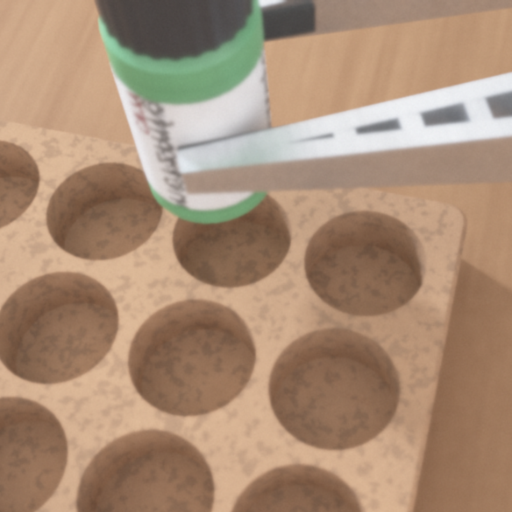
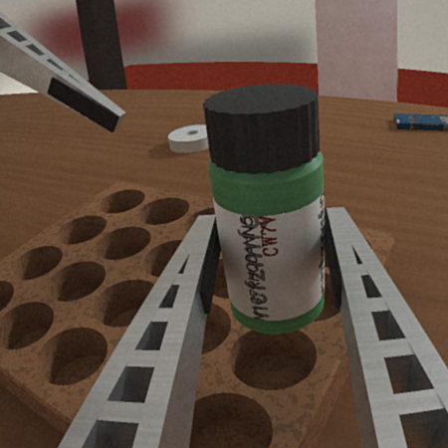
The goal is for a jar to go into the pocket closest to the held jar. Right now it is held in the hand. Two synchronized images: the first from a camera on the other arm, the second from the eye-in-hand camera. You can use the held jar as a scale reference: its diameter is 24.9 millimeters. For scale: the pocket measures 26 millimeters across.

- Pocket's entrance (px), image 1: [232, 235]
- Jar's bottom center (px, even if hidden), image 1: [212, 175]
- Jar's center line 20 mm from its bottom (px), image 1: [199, 109]
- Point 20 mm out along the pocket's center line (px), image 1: [222, 181]
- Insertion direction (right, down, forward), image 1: [0.03, 0.45, 0.89]
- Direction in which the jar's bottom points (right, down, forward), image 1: [0.04, 0.45, 0.89]
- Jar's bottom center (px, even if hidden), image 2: [277, 305]
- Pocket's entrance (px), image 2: [272, 355]
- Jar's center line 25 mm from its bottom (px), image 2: [271, 227]
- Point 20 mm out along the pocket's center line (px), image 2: [267, 306]
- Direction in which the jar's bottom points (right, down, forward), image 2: [0.06, 0.87, 0.49]
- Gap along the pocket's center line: 18.7 mm
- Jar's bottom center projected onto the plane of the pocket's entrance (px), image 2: [281, 351]
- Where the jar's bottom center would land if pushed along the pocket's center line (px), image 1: [223, 226]
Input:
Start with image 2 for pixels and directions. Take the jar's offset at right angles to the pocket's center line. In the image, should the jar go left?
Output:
Yes
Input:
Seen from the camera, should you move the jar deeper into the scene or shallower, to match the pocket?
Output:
Shallower
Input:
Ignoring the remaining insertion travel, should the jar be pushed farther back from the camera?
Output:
No.
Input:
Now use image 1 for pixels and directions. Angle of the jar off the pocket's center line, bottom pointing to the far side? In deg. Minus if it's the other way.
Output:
0
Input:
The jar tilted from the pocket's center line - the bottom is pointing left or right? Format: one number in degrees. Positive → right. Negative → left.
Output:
0
